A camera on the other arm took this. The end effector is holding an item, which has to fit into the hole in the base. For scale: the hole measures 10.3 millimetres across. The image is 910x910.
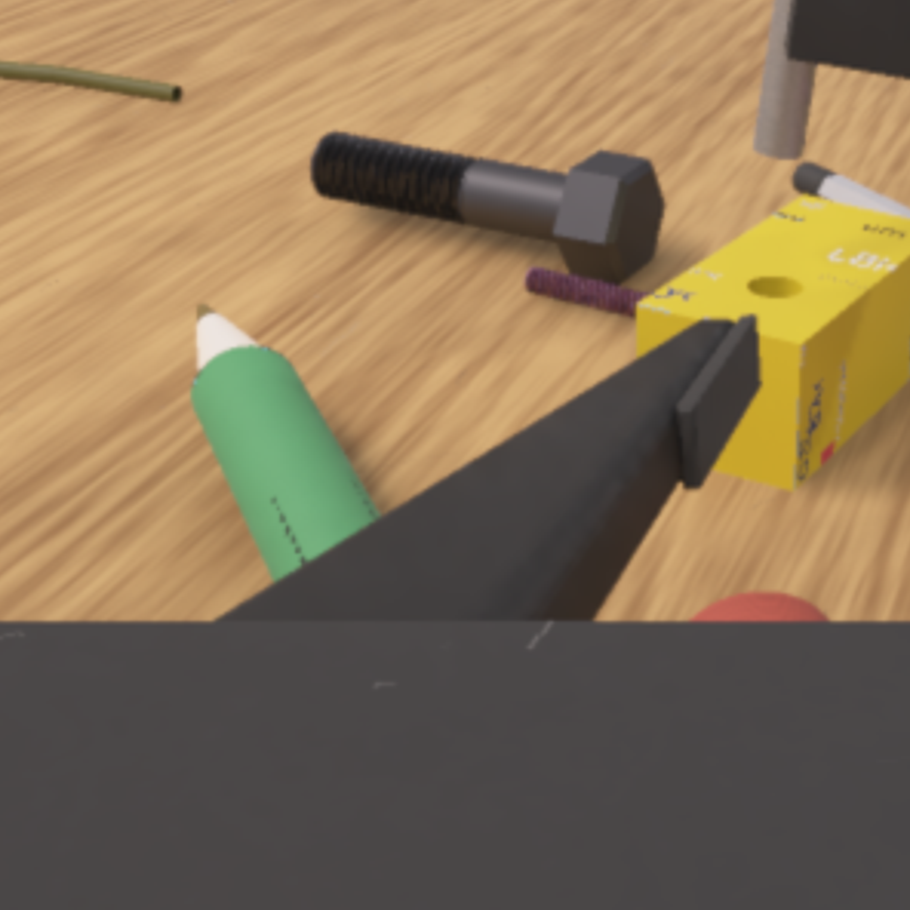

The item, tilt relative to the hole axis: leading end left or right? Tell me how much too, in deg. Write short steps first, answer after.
Leading end at (777, 150)
10 mm back along its center line: (786, 96)
If it were straight, that would be at (780, 96)
The difference has a component of 6.1 px right
At about 5.82 px/mm, that's 6.1 / 5.82 = 1.0 mm
Its top leans asin(1.0 / 10) = 6° that way, so its leading end points left
Answer: Left, 6°
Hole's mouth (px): (775, 286)
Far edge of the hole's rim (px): (775, 276)
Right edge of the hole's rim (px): (803, 288)
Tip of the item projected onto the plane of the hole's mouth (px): (772, 287)
